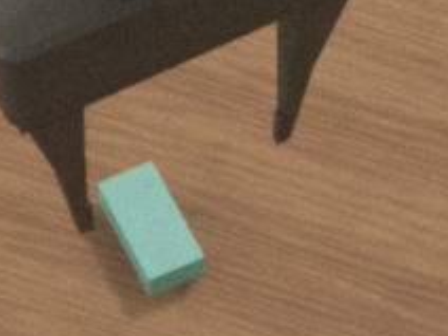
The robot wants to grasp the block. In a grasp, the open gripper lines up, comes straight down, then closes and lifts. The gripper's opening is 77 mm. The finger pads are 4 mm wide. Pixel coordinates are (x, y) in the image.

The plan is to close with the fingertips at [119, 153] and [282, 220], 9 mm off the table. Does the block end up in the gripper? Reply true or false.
false
